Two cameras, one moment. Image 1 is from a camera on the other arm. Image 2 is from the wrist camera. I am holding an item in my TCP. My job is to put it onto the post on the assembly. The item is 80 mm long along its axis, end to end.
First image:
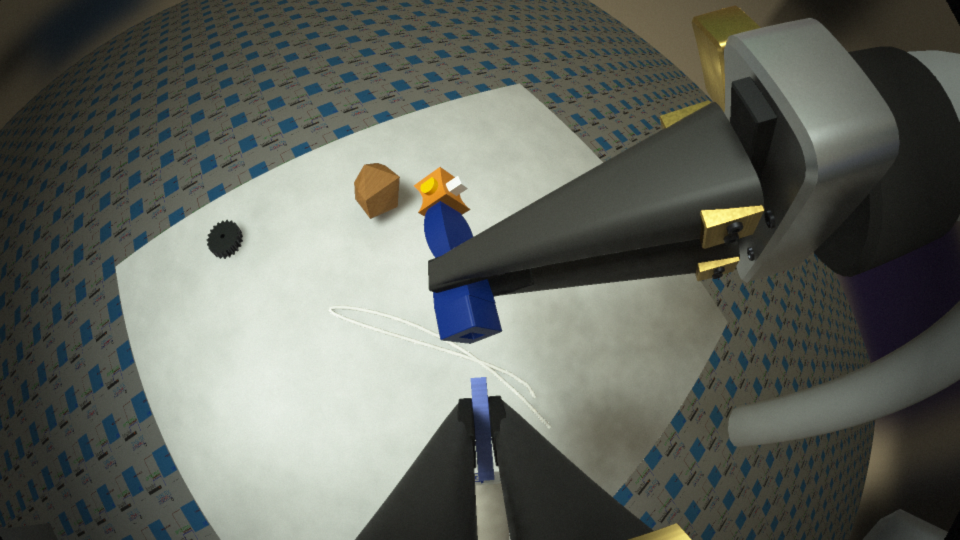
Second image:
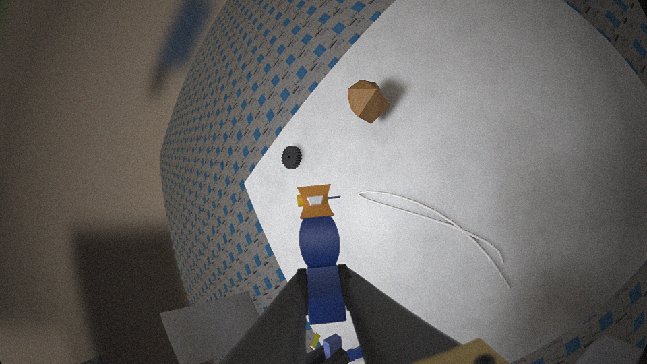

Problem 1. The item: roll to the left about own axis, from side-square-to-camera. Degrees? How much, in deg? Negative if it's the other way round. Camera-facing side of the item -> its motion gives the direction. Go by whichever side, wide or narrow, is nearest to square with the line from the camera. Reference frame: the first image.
32.5
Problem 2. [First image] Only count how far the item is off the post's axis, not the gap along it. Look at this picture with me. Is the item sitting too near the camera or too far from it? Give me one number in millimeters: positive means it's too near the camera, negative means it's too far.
+1.2 mm
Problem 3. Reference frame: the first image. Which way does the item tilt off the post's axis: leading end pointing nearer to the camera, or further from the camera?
Nearer
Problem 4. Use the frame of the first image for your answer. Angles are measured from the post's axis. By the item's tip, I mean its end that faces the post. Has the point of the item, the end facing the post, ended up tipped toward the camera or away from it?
Toward the camera
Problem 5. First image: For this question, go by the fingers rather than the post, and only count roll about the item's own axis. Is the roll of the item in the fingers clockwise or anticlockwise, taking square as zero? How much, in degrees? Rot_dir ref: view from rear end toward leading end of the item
0.0 degrees
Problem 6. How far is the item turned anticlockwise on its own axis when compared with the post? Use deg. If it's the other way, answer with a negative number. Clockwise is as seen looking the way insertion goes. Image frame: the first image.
-34.3
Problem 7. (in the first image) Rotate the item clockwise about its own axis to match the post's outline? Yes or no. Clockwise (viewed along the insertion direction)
No
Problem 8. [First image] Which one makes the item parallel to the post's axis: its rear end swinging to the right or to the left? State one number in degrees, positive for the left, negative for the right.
-8.1
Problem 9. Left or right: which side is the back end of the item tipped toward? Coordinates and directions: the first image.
Left
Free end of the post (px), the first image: (478, 377)
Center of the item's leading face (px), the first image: (472, 336)
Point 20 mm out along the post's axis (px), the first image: (474, 328)
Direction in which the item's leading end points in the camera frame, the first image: [0.21, 0.88, -0.43]
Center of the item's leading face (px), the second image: (327, 317)
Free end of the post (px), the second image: (332, 338)
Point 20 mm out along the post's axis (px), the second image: (329, 313)
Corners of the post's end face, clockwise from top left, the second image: (322, 339), (335, 333), (341, 337), (328, 344)
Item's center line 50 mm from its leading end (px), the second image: (319, 238)
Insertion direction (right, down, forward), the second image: [0.10, 0.99, -0.03]
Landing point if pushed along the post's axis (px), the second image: (329, 338)
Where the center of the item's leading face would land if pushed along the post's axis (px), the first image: (475, 377)
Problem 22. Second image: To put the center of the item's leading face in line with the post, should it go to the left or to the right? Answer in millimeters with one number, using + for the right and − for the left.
1.5
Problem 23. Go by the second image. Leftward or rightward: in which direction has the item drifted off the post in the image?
Leftward
